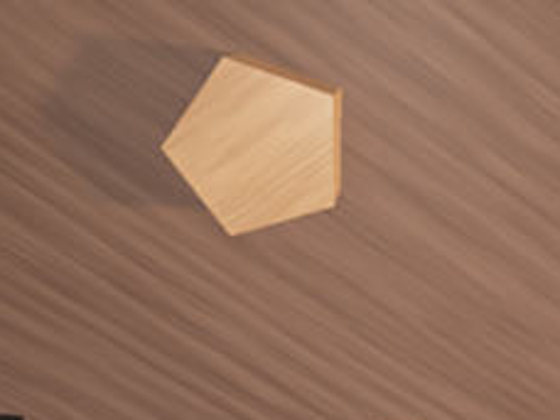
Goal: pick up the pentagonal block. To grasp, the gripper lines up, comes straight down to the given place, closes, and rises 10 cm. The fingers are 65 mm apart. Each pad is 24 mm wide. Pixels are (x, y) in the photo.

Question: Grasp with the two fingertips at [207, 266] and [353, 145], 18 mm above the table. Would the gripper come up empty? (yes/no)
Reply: yes
